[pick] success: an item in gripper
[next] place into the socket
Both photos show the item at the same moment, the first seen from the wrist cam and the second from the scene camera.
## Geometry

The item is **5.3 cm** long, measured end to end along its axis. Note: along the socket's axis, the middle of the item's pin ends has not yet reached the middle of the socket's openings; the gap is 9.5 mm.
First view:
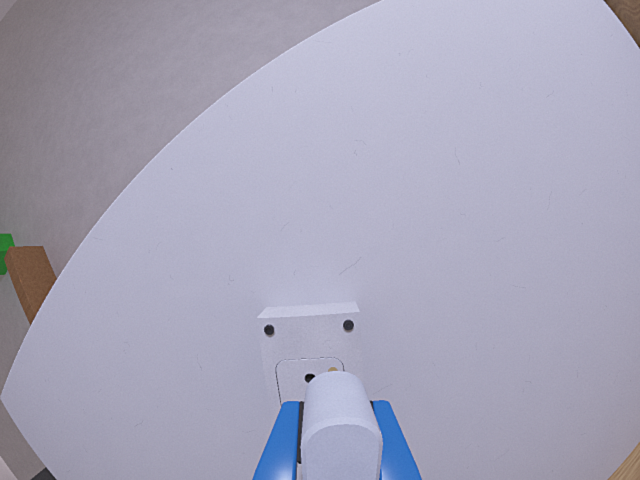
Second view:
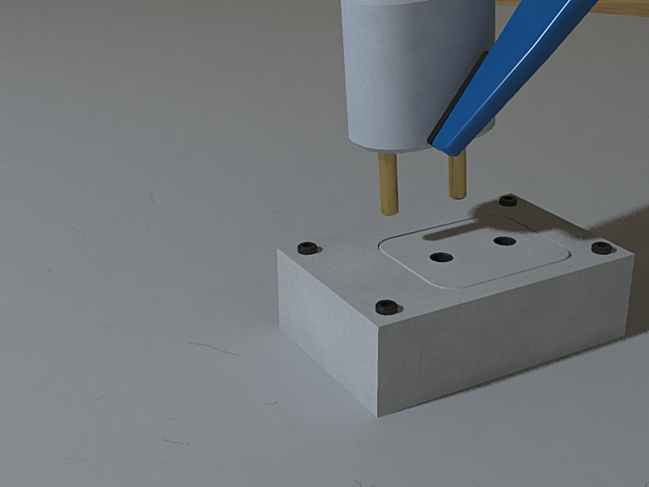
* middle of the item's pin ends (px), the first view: [332, 389]
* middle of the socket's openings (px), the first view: [312, 395]
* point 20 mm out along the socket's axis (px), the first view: [309, 418]
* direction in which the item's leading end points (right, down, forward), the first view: [-0.04, 0.03, 1.00]
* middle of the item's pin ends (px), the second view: [424, 205]
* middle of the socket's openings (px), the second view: [473, 249]
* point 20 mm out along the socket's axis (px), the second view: [477, 171]
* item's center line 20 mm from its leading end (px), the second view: [421, 126]
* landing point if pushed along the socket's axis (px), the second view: [423, 240]
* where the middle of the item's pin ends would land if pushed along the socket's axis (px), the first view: [332, 380]
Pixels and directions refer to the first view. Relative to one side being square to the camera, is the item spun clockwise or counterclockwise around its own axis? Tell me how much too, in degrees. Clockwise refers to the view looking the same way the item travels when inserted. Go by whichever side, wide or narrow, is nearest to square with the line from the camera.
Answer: 6 degrees clockwise
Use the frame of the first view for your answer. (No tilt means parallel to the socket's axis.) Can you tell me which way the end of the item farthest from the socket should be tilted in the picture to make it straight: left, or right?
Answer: Left
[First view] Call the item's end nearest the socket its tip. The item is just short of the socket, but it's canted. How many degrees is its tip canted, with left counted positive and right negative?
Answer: +2°
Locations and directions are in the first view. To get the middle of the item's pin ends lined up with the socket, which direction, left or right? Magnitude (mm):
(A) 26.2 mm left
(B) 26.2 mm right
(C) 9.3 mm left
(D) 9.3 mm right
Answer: C
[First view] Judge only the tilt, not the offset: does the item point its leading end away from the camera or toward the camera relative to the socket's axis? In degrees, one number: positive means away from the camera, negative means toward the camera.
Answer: 3
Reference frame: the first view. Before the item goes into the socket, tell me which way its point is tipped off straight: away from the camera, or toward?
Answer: Away
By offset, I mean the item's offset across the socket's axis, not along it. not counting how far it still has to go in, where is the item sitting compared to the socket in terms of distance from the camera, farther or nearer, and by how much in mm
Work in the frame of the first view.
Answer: nearer, 8.9 mm
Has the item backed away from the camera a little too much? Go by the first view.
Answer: No
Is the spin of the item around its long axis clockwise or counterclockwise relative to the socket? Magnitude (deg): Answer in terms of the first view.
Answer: 4 degrees clockwise
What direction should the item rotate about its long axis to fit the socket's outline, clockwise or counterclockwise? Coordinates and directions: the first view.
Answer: counterclockwise
